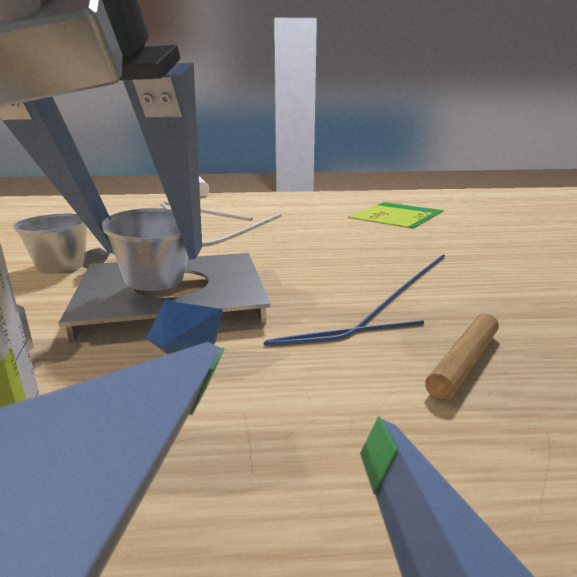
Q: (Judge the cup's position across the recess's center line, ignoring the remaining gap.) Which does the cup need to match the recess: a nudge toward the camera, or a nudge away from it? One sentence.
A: It needs a nudge away from the camera.

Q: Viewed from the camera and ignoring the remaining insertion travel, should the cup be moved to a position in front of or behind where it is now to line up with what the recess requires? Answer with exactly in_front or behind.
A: behind

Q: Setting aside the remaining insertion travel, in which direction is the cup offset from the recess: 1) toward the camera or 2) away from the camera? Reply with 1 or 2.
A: 1

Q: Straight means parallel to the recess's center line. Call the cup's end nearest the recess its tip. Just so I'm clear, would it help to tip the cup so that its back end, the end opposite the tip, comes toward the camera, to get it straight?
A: No

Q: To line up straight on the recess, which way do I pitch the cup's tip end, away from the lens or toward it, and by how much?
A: Toward the lens, 5°

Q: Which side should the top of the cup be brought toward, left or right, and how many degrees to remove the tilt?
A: Left, 3°

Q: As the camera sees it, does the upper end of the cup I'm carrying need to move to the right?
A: No

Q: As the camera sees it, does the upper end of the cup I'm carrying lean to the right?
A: Yes

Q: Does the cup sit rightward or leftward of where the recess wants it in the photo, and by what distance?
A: Leftward, 9.7 mm

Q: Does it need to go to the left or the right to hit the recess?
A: right

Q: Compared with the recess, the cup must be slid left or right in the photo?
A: Right
